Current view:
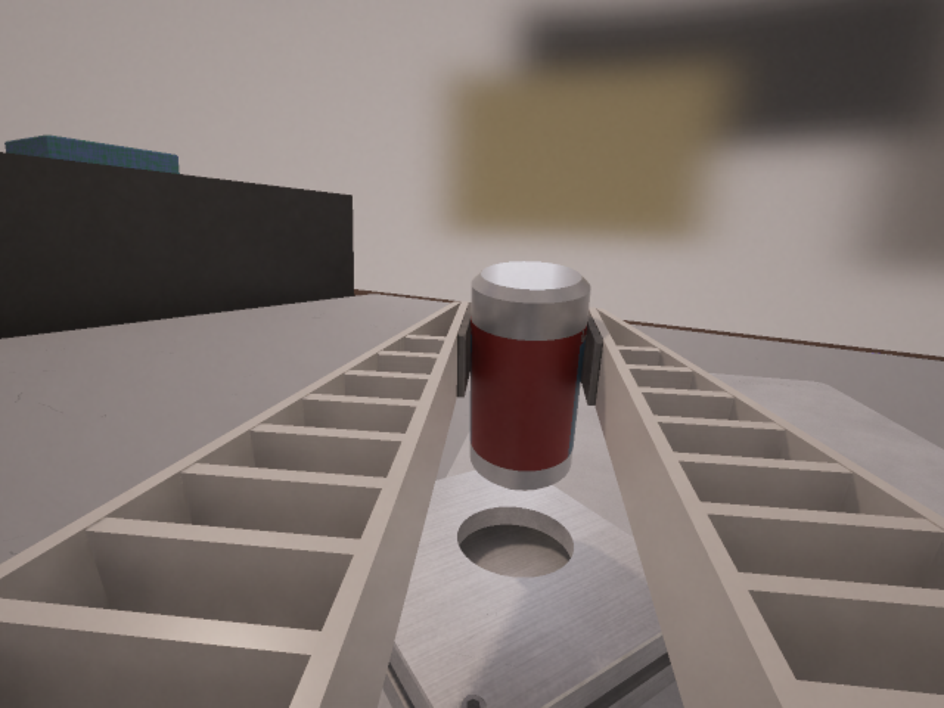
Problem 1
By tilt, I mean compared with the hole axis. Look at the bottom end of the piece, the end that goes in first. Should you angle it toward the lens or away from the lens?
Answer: toward
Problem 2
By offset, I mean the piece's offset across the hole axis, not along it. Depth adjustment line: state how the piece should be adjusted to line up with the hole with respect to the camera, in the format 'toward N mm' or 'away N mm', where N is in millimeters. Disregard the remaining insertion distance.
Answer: away 2 mm
